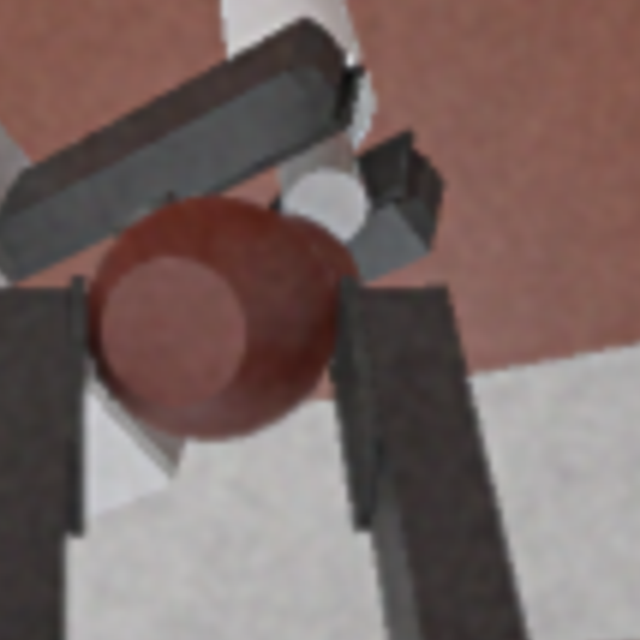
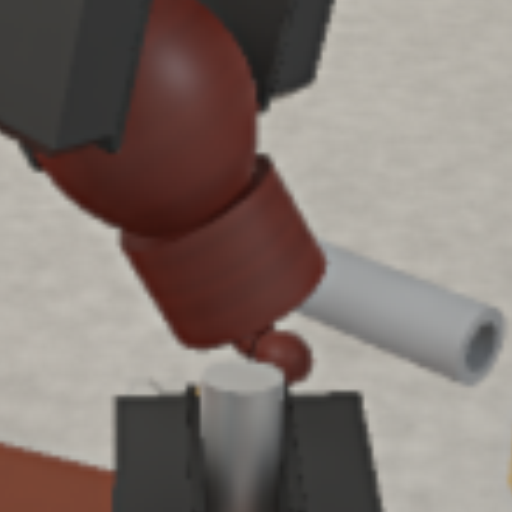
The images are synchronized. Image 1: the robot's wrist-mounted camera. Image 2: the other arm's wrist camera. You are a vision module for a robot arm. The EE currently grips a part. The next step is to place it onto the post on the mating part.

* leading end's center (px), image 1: [280, 295]
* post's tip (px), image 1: [325, 208]
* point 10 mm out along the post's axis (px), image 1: [335, 253]
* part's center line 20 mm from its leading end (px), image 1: [219, 316]
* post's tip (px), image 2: [242, 376]
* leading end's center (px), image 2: [252, 300]
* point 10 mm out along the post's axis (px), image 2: [244, 283]
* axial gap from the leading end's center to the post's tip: 11 mm
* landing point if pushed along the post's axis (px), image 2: [249, 402]
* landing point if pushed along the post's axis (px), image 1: [273, 245]
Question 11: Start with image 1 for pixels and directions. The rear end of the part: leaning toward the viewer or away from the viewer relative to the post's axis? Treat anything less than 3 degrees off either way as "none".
toward
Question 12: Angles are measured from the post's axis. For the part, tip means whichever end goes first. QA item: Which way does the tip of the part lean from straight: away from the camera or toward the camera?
The tip leans 25.6° away from the camera.
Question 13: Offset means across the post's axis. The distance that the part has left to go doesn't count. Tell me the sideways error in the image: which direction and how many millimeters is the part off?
Left, 6 mm
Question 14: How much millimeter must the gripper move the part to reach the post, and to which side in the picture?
6 mm to the right
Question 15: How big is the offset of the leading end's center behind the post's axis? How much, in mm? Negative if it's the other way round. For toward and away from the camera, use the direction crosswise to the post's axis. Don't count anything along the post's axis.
3
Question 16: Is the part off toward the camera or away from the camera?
away from the camera
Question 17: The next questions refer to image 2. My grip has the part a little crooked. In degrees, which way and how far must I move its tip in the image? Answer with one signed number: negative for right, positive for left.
28.9°
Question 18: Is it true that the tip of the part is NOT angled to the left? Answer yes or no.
yes
